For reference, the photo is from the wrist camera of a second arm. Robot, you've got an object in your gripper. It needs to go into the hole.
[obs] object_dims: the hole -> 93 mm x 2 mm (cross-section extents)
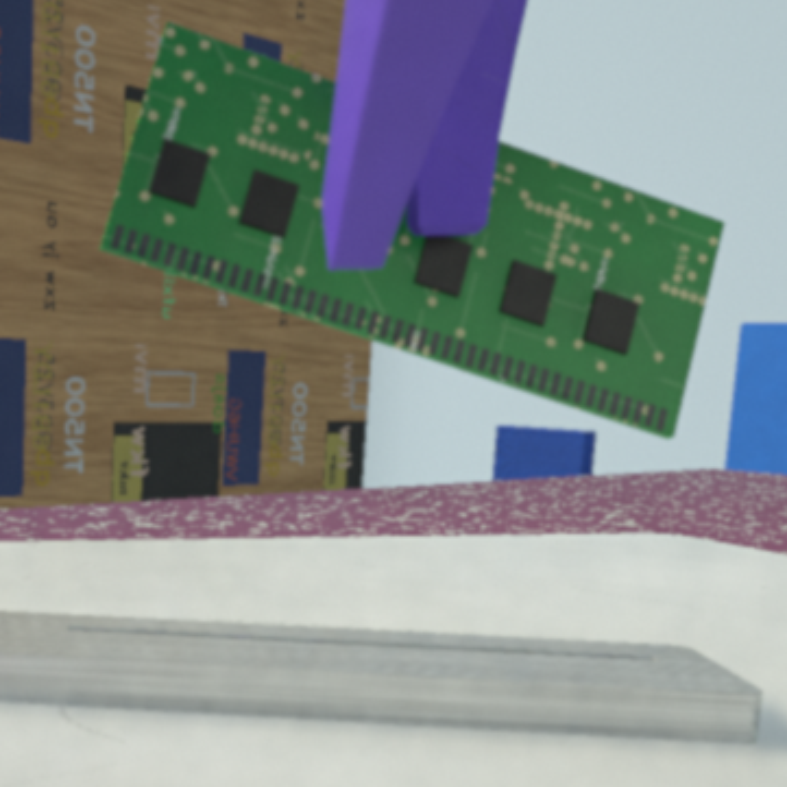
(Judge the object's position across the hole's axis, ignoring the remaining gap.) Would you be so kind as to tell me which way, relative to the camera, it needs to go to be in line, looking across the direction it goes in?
Away from the camera

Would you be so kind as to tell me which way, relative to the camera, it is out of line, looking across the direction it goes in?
Toward the camera

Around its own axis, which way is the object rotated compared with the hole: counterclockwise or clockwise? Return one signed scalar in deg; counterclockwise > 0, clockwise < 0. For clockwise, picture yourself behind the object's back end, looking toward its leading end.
+11

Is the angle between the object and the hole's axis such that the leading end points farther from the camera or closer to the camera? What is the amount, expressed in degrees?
18° closer

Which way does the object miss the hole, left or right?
right

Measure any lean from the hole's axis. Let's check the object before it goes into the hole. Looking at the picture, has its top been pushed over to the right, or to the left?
Right

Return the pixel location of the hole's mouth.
(356, 643)

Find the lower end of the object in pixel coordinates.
(394, 346)

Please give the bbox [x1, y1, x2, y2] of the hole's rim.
[80, 627, 643, 659]

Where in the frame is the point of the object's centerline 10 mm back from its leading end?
(410, 284)

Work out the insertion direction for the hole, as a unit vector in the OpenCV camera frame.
[-0.03, 0.99, 0.15]

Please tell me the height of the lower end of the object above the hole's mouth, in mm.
46.9

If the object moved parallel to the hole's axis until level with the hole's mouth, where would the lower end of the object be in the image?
(373, 652)

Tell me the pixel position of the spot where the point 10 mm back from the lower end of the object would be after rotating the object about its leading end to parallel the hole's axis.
(398, 278)

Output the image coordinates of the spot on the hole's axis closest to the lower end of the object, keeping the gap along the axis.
(376, 347)
